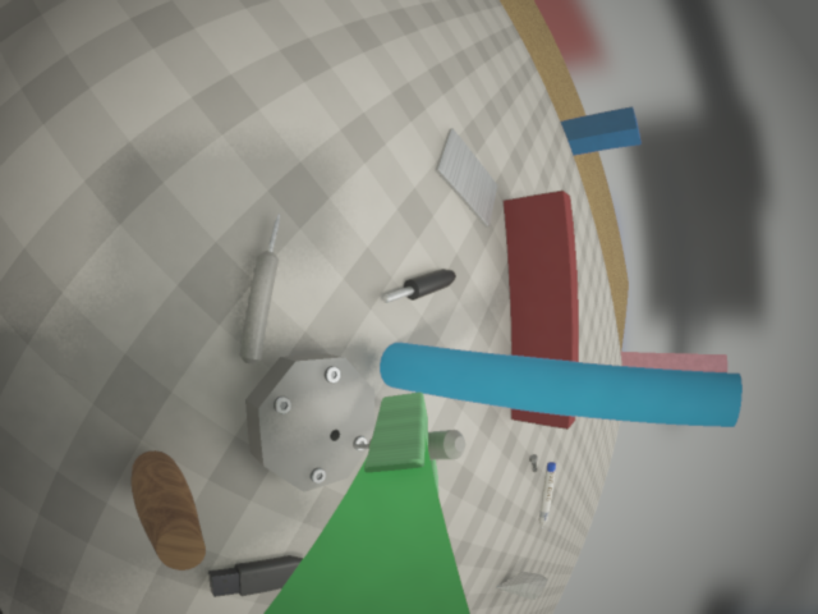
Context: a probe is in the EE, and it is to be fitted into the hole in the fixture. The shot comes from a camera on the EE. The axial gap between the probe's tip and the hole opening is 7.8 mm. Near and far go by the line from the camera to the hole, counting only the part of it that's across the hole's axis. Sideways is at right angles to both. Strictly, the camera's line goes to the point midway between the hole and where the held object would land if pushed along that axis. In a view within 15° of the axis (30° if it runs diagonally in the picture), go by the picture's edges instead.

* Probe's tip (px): (353, 446)
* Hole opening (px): (335, 435)
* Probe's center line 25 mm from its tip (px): (391, 446)
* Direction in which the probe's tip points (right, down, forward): [-0.62, 0.32, 0.72]
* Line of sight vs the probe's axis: 29.1°
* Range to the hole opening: 13.7 cm
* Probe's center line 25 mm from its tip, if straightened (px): (400, 467)
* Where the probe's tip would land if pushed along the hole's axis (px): (341, 440)

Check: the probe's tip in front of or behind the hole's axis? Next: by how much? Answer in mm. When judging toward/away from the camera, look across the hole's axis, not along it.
4 mm behind

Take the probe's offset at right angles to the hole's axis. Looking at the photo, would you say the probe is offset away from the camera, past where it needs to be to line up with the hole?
Yes

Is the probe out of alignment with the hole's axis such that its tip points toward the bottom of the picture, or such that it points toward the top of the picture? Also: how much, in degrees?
11.9° down

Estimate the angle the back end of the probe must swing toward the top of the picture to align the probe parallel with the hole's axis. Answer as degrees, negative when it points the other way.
-11.9

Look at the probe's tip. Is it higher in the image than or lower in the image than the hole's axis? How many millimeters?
1 mm lower

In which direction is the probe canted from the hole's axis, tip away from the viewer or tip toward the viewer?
Away
